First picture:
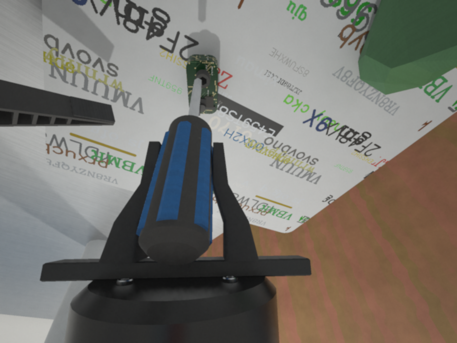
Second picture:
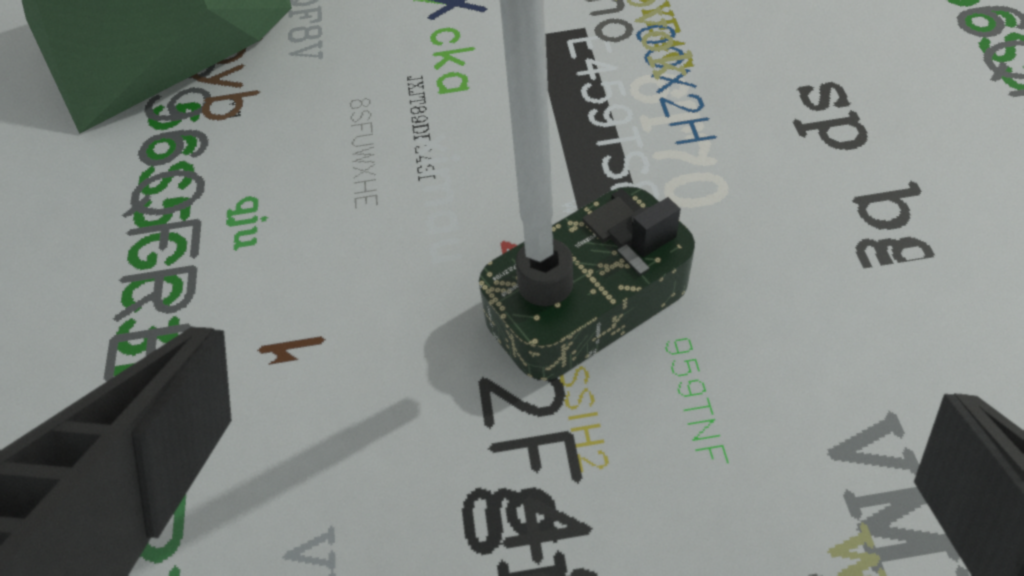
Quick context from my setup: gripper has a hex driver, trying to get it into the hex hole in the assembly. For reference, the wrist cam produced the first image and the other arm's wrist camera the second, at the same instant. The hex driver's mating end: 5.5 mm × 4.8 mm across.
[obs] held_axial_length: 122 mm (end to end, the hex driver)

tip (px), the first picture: (198, 81)
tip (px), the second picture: (538, 250)
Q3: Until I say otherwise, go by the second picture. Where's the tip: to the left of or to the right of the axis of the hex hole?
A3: left
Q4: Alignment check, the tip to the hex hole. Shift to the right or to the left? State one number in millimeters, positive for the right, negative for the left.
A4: 0.8
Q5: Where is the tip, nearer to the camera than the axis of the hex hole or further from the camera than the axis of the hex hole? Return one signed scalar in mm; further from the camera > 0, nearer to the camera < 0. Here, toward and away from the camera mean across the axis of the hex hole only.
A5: -3.7
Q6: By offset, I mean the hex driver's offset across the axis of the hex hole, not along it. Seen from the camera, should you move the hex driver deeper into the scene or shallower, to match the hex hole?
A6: Deeper
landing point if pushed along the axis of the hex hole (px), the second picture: (540, 275)
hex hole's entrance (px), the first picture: (202, 81)
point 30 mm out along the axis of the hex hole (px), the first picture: (200, 100)
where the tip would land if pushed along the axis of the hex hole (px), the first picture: (198, 77)
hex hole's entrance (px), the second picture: (544, 259)
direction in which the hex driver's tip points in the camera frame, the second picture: [0.07, 0.56, 0.82]
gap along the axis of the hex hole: 7.9 mm
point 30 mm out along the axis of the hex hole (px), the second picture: (537, 146)
